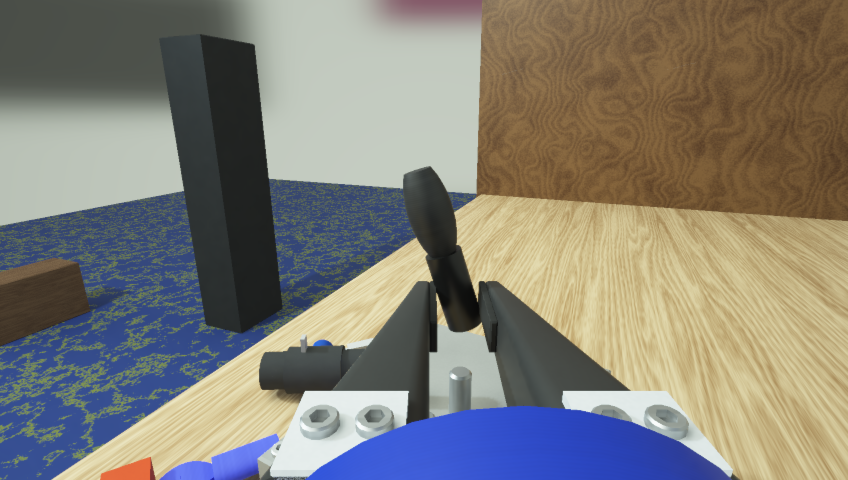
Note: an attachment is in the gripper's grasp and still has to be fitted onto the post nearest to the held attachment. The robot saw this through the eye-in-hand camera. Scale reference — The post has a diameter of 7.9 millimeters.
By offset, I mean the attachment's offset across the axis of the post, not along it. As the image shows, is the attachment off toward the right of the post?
Yes
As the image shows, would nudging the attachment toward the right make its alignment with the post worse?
Yes
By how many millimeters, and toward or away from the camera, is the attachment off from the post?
1.0 mm away from the camera.
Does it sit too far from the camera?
Yes.
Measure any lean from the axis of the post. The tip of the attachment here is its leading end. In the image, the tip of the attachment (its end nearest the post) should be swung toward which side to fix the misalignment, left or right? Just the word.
left
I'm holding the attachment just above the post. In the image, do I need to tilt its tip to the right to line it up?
No
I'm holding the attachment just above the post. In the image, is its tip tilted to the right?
Yes
